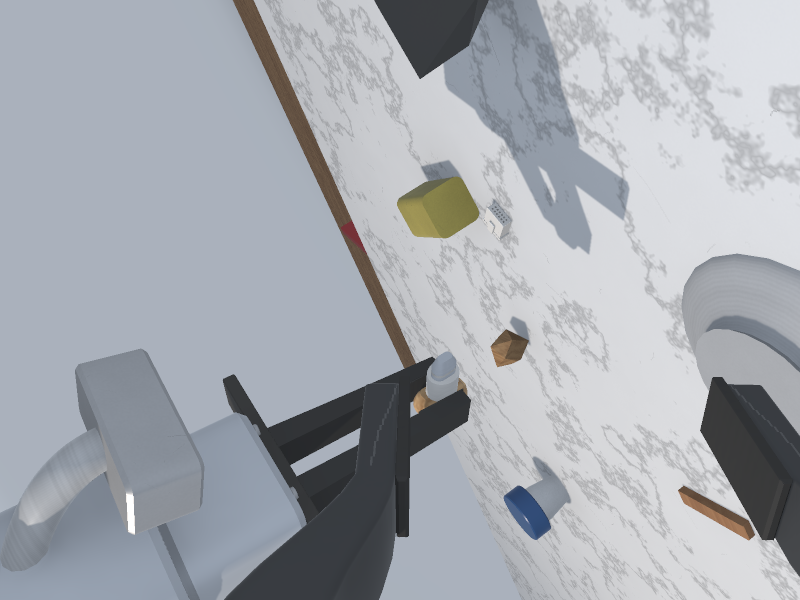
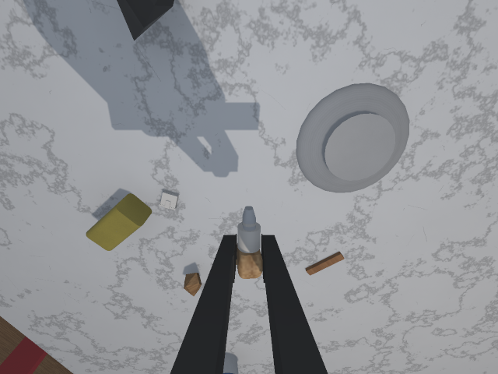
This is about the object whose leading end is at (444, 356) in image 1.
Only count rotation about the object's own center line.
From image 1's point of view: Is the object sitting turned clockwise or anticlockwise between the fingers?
Anticlockwise
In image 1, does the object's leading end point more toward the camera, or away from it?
Toward
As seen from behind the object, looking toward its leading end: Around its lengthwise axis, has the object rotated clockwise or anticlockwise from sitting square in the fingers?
Clockwise
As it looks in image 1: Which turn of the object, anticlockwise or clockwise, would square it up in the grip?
Clockwise
